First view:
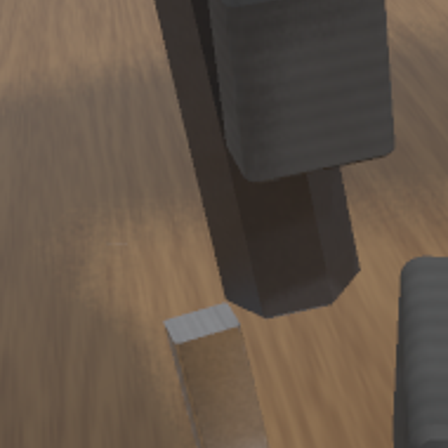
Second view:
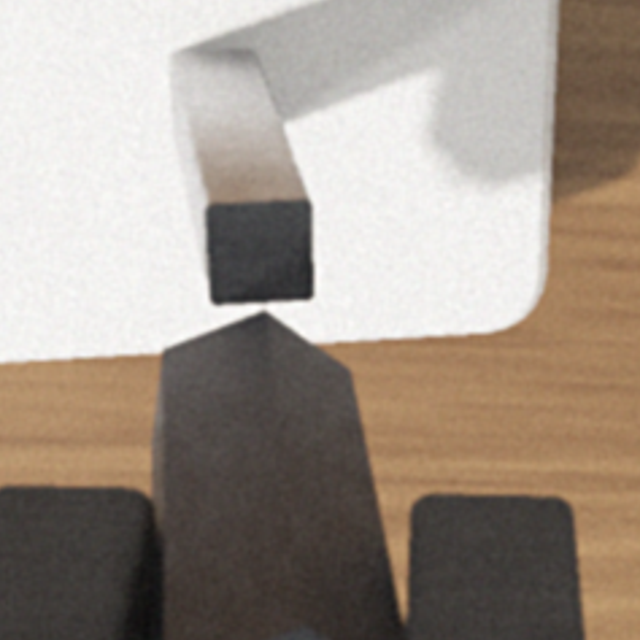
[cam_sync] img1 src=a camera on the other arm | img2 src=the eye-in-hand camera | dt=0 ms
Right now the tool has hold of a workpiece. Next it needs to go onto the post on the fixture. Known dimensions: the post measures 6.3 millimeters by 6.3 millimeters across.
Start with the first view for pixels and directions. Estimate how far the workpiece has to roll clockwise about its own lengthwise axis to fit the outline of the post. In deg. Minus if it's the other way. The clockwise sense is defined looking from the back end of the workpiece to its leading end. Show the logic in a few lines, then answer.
Across its leading end, its midline runs from x=244, y=311 to x=340, y=264
Matched to the post, that would run from x=236, y=304 to x=350, y=271
So it's rolled about 20° anticlockwise
Final answer: 20
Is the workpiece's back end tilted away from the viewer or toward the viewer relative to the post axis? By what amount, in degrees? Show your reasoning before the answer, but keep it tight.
If it were straight, the workpiece would be seen about 68° from end-on
It's seen about 65° from end-on
Its back end leans 68 - 65 = 3° toward the viewer, so its leading end points away from the viewer
Final answer: 3° toward
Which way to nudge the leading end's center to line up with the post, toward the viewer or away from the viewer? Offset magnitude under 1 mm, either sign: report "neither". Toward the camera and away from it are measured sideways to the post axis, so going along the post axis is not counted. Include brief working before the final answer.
The first view: leading end at x=293, y=287, post at x=201, y=322
The second view: leading end at x=250, y=406, post at x=260, y=253
Let g be the gap along the axis, d the offset away from the first view's camera, and s the offset to the right in the first view
s ≈ 9.2 mm
In the first view it looks 1.1 mm out along the axis: 0.92 g + 0.38 d - 0.01 s = 1.1
In the second view it looks -3.2 mm across the axis (right is positive): 0.93 d - 0.36 s = -3.2
Solving: g = 1.2 mm, d = 0.1 mm
Final answer: neither
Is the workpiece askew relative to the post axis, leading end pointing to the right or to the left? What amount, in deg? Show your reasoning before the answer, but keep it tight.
Leading end at x=293, y=287
10 mm back along its center line: x=272, y=190
If it were straight, that would be at x=271, y=188
The difference has a component of 0.6 px to the right
At about 10.97 px/mm, that's 0.6 / 10.97 = 0.1 mm
Its back end leans asin(0.1 / 10) = 1° that way, so its leading end points to the left
Final answer: 1° left
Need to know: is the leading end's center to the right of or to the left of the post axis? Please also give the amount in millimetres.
9.2 mm right
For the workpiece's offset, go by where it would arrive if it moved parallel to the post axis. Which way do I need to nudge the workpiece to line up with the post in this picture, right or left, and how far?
Left, 9.2 mm
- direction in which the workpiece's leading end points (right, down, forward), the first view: [0.18, 0.86, 0.48]
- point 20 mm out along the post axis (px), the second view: x=303, y=398
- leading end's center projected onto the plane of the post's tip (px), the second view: x=248, y=397
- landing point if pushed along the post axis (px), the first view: x=296, y=299
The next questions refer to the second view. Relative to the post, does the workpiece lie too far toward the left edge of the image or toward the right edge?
It lies too far toward the left edge.
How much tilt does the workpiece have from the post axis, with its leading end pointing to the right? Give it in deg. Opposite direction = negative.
3
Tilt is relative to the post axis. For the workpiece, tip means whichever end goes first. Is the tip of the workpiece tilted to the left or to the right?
The tip is tilted to the right.
